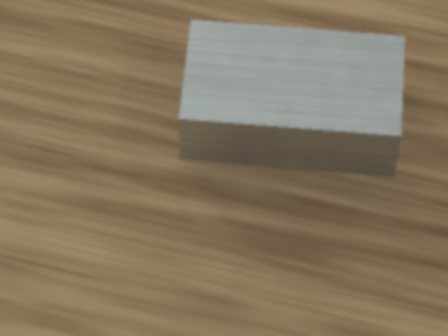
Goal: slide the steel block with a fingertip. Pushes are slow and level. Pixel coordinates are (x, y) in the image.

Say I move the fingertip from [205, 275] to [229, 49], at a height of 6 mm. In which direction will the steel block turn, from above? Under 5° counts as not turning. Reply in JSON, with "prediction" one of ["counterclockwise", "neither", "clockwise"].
{"prediction": "clockwise"}
